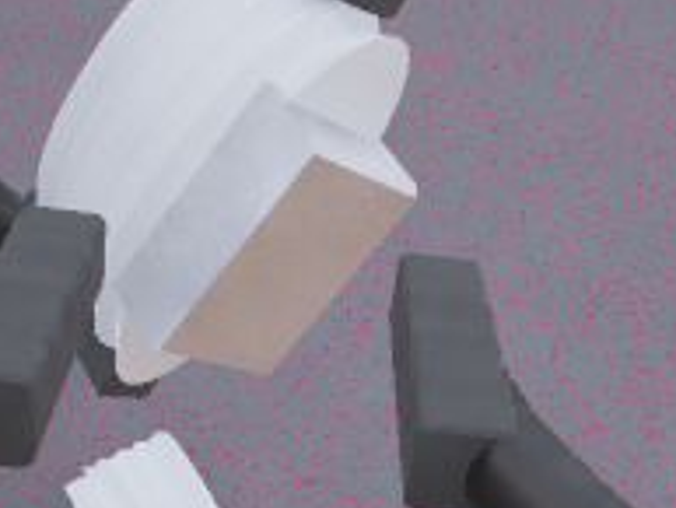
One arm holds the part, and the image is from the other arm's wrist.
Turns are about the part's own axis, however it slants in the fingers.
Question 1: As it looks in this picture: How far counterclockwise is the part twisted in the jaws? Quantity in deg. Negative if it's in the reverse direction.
-7

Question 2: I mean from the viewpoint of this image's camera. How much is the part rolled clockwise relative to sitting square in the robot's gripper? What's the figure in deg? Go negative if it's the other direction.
7

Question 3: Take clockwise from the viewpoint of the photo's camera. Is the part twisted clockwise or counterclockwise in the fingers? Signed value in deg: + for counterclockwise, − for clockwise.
-7

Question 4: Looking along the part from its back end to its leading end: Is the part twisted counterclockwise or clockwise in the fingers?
Counterclockwise
